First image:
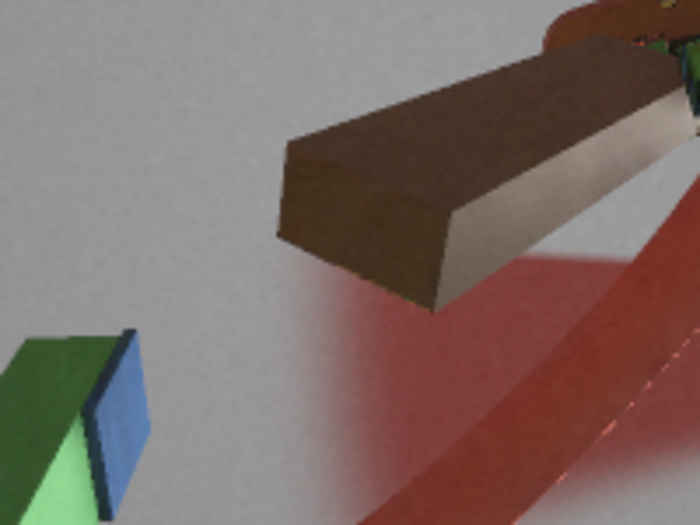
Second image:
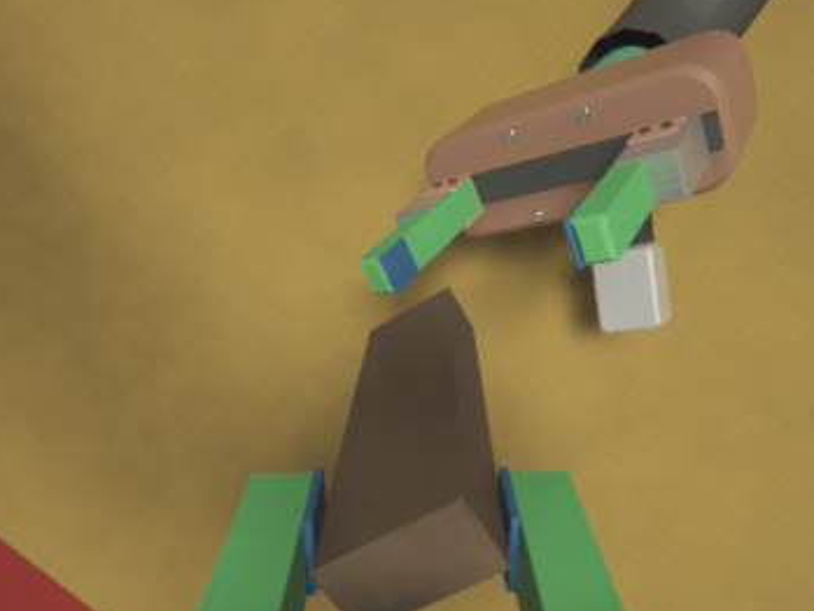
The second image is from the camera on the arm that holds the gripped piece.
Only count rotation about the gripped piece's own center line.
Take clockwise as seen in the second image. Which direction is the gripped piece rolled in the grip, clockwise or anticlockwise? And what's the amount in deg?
31.1° anticlockwise

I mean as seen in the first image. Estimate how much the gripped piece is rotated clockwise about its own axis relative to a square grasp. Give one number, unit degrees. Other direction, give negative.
31.1

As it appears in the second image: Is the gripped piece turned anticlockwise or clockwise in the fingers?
Anticlockwise

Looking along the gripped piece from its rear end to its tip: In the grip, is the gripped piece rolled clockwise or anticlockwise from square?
Anticlockwise
